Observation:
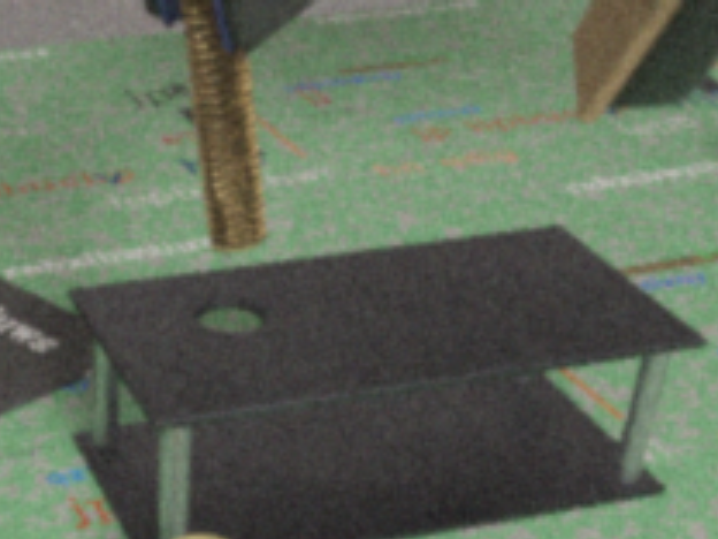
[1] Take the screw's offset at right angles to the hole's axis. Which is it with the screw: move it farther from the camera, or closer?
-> Move it farther from the camera, 12.0 mm.

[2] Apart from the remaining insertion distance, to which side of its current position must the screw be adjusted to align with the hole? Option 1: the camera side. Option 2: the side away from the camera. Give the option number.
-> 2

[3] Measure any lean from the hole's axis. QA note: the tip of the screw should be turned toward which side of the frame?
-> Left
